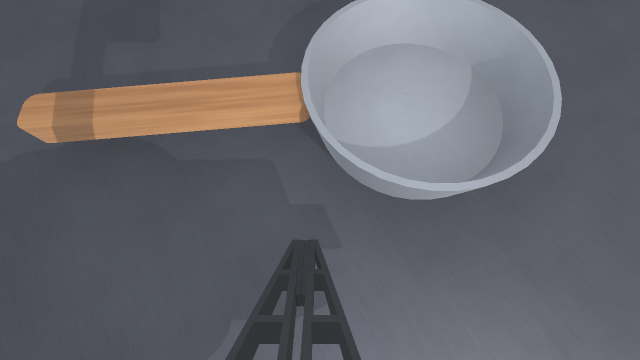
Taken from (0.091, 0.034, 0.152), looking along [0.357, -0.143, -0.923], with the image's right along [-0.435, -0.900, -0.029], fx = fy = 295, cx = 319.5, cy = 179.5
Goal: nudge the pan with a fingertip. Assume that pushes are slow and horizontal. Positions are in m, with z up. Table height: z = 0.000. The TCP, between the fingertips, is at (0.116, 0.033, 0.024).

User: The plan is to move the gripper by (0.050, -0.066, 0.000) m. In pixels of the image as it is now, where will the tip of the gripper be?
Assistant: (380, 102)

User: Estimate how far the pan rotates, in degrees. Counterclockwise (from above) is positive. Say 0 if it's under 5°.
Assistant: 0

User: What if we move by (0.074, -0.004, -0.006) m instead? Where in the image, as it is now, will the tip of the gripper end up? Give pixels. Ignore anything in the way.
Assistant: (255, 121)

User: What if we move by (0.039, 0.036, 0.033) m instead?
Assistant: (163, 176)

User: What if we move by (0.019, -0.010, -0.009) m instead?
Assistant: (308, 204)

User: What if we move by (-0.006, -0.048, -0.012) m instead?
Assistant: (402, 217)
